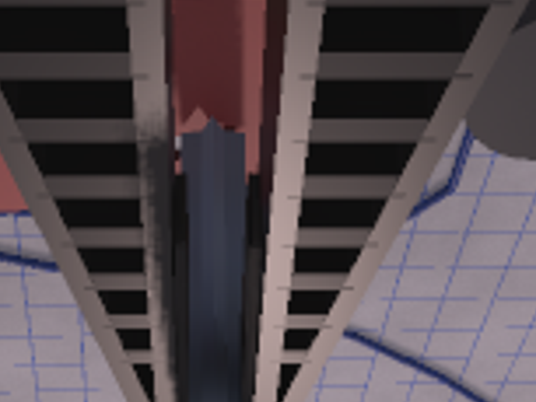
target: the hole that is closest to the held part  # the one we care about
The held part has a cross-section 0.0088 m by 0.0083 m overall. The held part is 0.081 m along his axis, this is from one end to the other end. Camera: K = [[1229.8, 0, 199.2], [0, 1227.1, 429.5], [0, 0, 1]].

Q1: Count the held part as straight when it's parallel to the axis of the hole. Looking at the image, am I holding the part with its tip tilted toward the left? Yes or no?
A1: No

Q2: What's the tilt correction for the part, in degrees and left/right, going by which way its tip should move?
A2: 3° left

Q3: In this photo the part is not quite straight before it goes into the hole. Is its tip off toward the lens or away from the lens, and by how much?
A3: Away from the lens, 2°

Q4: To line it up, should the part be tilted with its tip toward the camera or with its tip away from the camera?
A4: Tilt it 2° with its tip toward the camera.

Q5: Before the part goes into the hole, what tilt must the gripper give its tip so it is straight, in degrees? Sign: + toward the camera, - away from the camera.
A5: +2°

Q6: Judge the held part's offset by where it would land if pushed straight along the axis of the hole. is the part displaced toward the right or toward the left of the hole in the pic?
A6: toward the right
